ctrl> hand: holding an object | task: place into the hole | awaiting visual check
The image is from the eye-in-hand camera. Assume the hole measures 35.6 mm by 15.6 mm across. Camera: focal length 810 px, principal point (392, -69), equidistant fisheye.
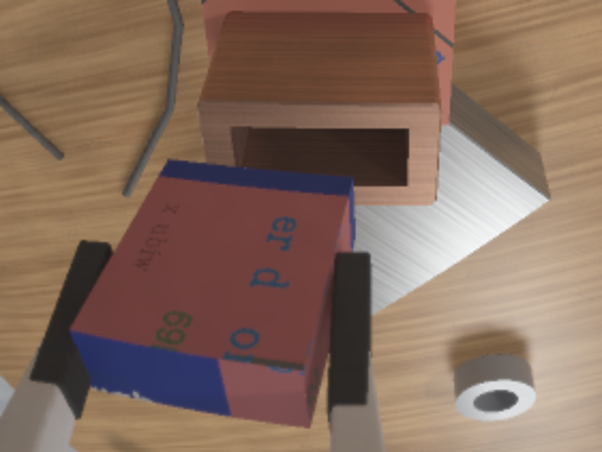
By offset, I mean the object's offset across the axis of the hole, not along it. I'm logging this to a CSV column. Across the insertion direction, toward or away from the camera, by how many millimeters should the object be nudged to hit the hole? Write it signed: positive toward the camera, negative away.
-4.7
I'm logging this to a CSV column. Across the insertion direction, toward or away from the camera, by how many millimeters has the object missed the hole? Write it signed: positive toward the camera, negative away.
4.7
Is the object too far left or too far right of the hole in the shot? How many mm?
Left, 10.1 mm
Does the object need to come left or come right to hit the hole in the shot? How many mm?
Right, 10.1 mm
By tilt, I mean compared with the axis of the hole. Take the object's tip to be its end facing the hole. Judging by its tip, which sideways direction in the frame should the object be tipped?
Left
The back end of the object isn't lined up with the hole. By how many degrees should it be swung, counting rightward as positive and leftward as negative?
+8°
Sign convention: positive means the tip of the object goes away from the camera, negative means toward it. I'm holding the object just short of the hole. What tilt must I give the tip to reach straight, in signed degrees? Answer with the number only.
-4
